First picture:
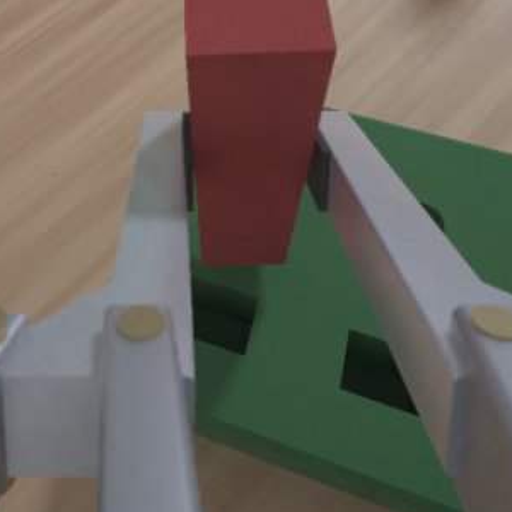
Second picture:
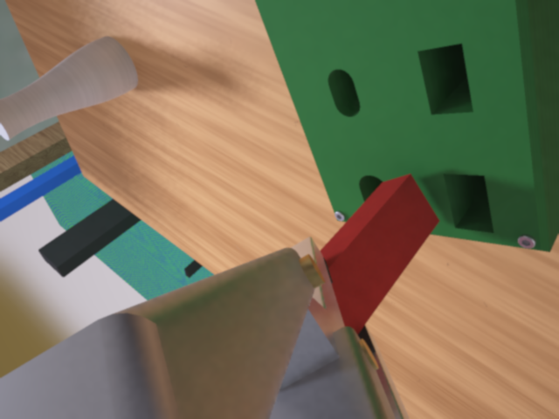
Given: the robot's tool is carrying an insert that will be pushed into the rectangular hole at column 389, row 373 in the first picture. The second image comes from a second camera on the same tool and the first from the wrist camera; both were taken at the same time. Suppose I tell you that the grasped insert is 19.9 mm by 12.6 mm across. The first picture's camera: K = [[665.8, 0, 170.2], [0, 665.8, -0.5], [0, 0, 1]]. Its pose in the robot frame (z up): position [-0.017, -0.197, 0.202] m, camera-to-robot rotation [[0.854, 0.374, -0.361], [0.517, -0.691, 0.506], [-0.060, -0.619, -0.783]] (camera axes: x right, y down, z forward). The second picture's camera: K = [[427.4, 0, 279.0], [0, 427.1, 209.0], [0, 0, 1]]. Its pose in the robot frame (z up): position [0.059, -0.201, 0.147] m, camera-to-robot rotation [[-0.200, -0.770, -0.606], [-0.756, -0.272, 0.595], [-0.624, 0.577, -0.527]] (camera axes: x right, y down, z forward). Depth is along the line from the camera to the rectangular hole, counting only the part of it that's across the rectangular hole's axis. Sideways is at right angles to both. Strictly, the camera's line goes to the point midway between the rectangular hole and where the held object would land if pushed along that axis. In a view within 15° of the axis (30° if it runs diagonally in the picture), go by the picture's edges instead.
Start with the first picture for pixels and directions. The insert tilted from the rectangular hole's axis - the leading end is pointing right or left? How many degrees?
0°
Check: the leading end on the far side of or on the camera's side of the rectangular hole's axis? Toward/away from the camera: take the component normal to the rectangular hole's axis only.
far side
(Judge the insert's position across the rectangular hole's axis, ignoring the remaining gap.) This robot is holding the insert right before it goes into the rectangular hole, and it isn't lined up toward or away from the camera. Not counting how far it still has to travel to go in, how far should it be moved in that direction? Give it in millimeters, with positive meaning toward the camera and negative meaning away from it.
+9 mm
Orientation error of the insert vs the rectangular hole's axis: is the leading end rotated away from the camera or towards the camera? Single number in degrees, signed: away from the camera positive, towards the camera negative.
0
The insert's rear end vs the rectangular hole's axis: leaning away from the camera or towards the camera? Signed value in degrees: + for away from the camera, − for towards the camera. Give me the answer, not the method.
0
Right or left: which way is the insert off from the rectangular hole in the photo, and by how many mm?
Left, 41 mm
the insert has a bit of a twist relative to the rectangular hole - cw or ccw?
ccw
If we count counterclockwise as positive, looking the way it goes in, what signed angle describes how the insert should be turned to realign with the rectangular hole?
-19°
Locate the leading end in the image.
[241, 238]
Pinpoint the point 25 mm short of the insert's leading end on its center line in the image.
[244, 199]
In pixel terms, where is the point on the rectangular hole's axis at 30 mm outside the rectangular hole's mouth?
[421, 345]
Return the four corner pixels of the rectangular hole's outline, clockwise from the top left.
[349, 328], [439, 358], [433, 422], [339, 388]
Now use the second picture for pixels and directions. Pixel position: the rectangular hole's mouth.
[445, 81]
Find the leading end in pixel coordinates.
[410, 201]
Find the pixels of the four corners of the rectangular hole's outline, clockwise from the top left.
[417, 51], [462, 43], [473, 112], [431, 114]
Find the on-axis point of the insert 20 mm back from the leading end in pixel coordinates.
[382, 235]
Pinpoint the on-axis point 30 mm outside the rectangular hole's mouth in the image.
[395, 131]
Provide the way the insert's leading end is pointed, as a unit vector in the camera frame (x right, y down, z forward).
[0.62, -0.58, 0.53]
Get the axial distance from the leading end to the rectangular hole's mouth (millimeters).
7
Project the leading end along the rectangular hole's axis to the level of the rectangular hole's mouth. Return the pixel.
[419, 189]
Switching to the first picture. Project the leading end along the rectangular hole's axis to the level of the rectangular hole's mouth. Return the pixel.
[240, 248]
